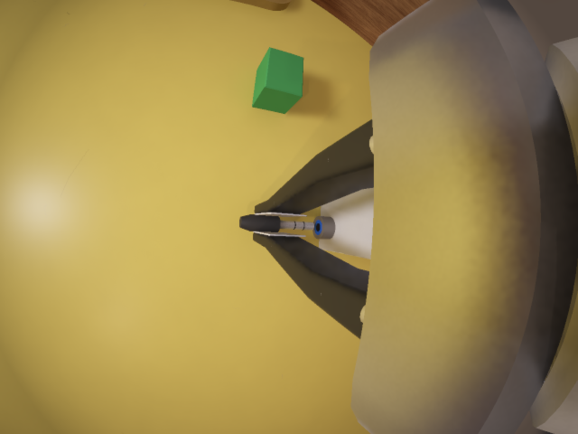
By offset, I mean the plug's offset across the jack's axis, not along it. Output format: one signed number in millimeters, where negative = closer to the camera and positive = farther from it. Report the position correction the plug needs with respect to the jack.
3
